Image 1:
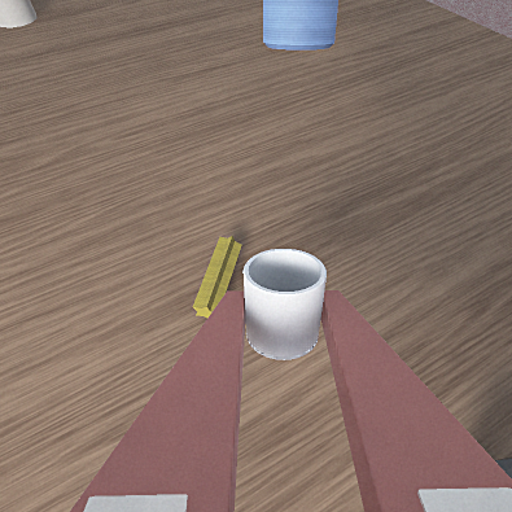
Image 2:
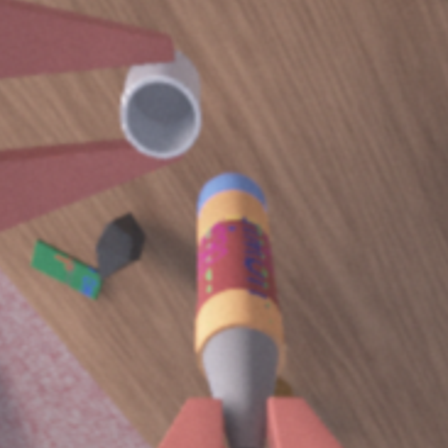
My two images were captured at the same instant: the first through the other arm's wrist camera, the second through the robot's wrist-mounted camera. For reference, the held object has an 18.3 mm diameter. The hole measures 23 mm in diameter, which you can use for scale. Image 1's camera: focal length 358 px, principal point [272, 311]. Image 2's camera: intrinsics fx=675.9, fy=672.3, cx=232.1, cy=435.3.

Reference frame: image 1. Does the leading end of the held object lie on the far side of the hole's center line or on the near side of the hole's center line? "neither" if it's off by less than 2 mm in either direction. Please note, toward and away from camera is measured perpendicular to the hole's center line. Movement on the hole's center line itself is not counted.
Far side
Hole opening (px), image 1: [284, 269]
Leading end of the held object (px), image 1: [298, 46]
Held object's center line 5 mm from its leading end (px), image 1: [299, 22]
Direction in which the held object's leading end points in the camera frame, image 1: [0.00, 0.76, 0.65]
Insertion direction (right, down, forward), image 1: [-0.01, 0.76, 0.65]
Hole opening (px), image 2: [160, 118]
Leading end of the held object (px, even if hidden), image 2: [231, 204]
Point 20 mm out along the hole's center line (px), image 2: [158, 144]
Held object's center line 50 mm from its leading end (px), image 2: [238, 311]
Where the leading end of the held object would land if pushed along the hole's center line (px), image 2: [227, 124]
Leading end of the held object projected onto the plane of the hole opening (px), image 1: [289, 235]
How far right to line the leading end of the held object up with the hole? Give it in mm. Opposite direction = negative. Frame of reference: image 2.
-21.7
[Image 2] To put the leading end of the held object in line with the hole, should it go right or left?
Left
